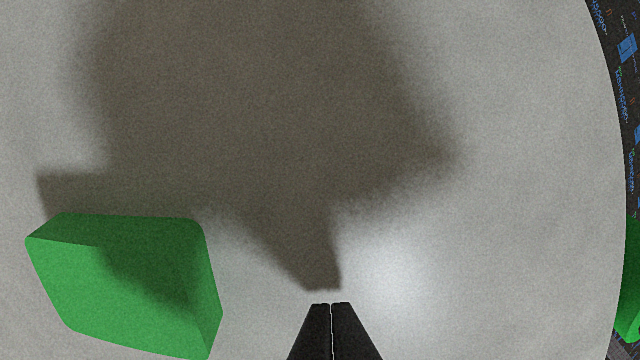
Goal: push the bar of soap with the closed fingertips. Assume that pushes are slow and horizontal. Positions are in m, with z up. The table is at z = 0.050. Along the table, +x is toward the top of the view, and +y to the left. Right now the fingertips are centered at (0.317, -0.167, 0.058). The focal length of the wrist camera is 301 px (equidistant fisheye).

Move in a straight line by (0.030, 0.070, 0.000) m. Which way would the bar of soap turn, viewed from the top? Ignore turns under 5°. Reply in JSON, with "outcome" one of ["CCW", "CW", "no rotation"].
{"outcome": "CCW"}

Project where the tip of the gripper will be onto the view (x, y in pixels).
(138, 235)

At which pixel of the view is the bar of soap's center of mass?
(118, 284)

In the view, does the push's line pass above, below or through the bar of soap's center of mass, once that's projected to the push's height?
Above it

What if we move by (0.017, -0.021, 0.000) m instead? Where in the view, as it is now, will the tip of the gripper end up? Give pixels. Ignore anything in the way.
(391, 274)

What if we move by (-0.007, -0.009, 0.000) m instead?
(352, 322)

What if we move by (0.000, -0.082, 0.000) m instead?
(517, 290)
